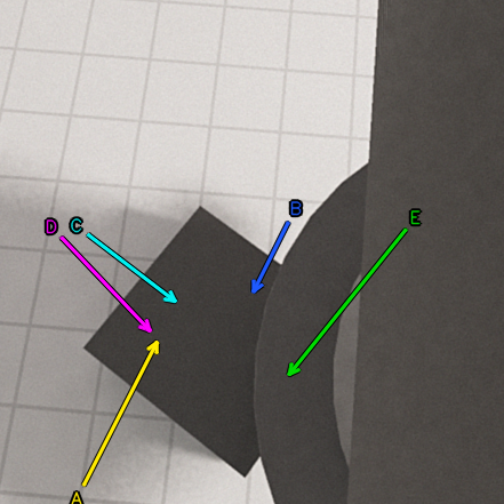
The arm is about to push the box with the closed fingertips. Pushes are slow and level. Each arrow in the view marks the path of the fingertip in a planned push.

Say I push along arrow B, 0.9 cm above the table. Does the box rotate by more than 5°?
No.
